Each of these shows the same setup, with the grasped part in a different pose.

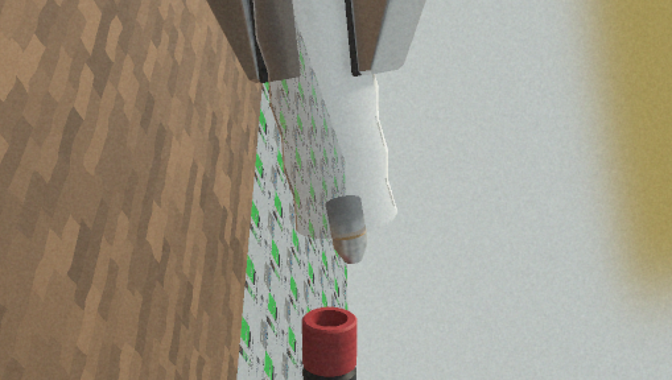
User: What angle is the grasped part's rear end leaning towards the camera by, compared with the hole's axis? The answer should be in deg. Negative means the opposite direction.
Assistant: 1
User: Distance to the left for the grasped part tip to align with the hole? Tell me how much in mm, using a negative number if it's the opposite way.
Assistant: 4
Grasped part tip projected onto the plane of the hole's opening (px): (352, 312)
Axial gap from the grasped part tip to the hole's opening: 10 mm

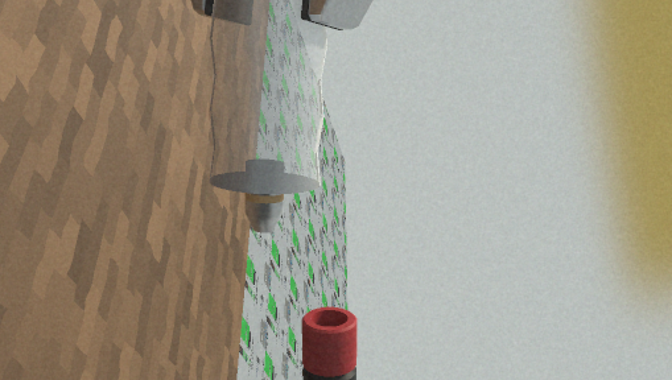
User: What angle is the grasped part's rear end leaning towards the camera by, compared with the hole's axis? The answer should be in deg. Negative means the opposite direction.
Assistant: -5
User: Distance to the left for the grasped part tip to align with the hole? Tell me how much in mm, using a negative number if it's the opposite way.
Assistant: -11
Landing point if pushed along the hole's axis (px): (266, 334)
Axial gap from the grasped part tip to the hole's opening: 18 mm

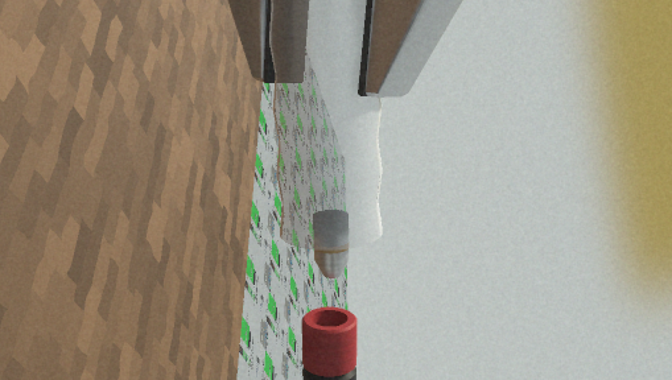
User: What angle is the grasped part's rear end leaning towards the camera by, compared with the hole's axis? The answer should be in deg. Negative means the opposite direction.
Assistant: -1
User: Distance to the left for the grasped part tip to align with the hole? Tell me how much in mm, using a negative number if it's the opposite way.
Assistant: 0
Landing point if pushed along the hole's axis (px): (332, 315)
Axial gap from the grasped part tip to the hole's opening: 8 mm

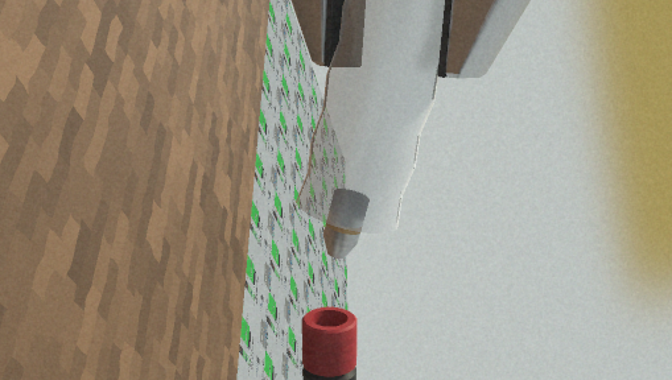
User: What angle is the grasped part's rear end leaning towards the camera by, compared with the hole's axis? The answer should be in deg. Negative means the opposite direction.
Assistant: 0
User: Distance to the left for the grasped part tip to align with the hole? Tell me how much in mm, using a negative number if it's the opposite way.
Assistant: 1
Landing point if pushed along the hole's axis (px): (335, 317)
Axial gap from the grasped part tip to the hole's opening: 12 mm

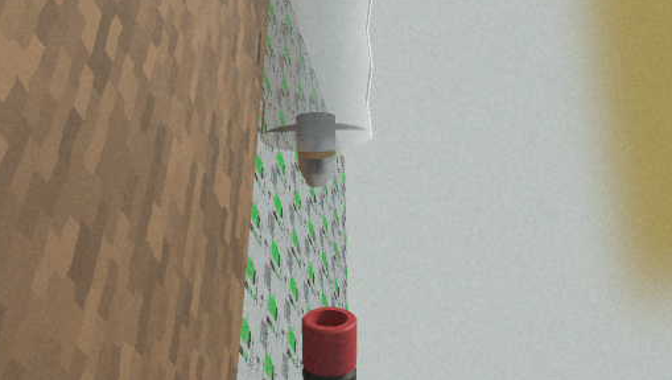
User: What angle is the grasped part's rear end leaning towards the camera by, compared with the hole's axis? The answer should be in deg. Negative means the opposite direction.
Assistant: 2
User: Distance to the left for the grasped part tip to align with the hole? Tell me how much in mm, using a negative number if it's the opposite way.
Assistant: -2
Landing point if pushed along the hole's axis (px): (318, 326)
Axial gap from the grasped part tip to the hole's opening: 25 mm

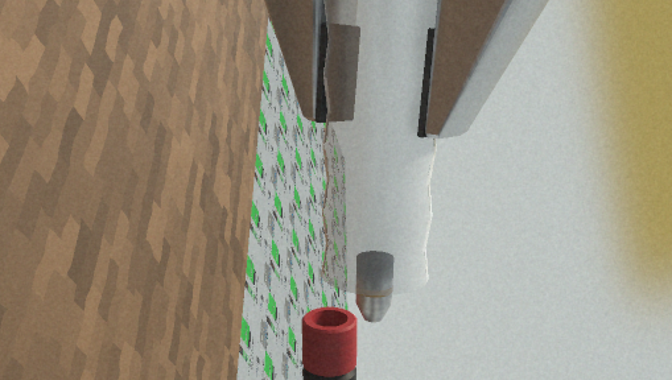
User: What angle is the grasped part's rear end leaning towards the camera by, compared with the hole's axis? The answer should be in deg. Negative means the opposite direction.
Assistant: -2
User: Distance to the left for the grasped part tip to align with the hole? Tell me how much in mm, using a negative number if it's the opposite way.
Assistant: 7
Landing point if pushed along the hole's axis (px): (372, 334)
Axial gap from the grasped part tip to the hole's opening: 3 mm

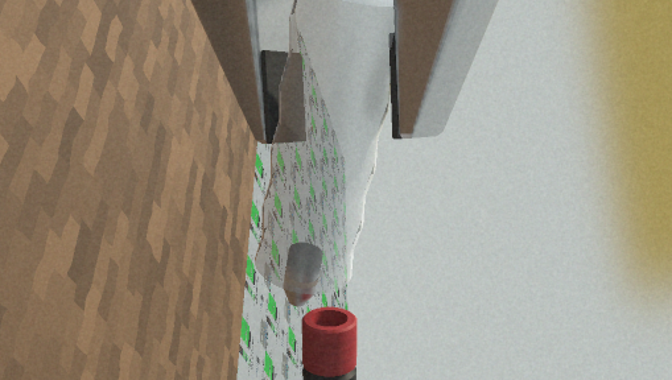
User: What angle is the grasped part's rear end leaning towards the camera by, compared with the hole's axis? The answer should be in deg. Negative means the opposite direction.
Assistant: 9
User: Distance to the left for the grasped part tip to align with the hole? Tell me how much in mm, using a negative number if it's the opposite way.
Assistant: -6
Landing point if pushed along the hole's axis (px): (297, 304)
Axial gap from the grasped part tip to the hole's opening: 0 mm

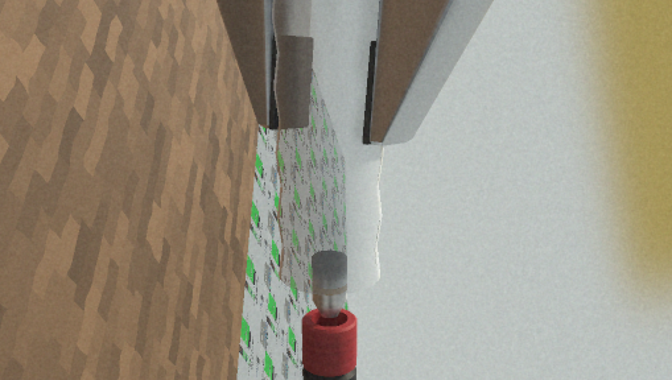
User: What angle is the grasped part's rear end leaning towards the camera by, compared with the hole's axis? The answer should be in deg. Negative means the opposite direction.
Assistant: 0
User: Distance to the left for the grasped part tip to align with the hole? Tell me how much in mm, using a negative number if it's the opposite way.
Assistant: 0
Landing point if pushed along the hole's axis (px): (329, 318)
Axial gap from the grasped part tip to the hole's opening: 1 mm
